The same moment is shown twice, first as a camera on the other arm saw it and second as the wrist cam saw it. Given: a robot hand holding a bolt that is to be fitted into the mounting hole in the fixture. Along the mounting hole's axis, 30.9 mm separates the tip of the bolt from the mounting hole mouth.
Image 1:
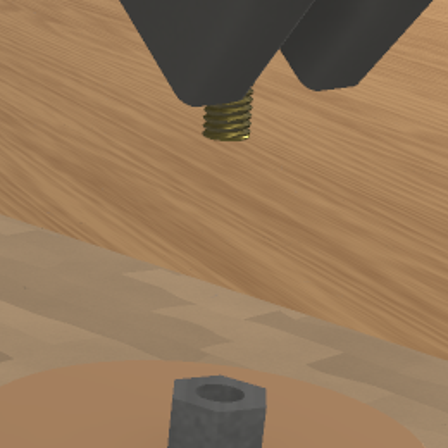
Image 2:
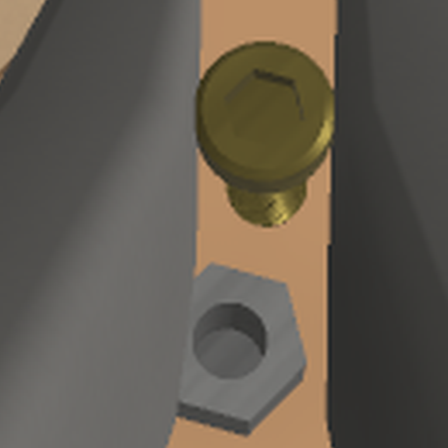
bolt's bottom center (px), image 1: (226, 136)
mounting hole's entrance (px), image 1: (219, 393)
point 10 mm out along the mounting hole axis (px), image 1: (228, 316)
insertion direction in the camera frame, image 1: [-0.07, 0.92, 0.40]
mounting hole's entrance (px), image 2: (229, 340)
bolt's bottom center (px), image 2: (266, 187)
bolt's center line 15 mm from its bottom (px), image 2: (265, 134)
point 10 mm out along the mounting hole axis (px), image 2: (232, 318)
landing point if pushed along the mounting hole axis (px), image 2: (254, 273)
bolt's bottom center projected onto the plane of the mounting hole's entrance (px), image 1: (200, 376)
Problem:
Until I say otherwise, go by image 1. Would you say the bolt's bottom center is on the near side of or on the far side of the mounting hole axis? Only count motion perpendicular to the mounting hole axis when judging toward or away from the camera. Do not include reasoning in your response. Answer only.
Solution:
far side
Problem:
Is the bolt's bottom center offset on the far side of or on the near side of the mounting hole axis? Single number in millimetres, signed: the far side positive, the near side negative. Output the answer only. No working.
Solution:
5
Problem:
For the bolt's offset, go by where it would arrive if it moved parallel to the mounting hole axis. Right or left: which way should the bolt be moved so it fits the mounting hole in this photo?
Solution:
right
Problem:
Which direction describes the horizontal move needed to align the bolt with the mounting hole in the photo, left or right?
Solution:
Right
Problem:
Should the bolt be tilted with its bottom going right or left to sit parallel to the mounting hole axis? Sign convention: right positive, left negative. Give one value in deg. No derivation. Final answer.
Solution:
-1.8
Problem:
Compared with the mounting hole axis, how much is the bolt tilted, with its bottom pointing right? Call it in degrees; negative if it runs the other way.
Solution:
1.8
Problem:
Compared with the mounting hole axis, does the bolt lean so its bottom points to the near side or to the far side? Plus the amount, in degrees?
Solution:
1.6° to the far side
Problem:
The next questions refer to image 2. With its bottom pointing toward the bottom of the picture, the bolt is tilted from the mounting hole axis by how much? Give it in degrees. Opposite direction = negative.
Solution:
0.2
